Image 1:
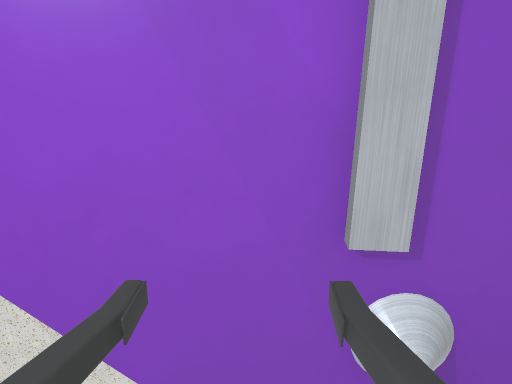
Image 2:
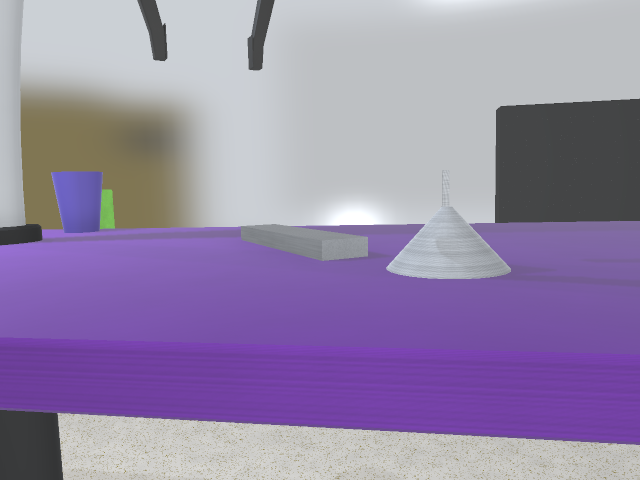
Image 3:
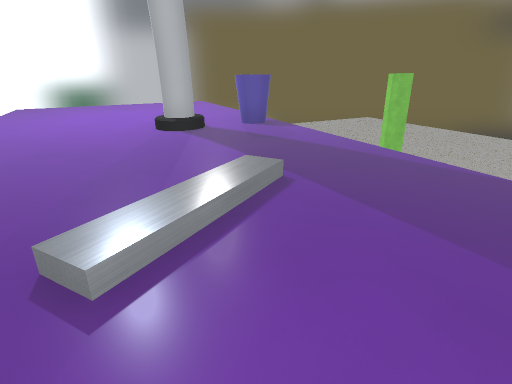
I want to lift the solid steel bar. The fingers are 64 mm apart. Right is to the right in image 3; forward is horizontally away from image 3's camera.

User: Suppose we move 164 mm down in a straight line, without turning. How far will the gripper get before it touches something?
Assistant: About 151 mm
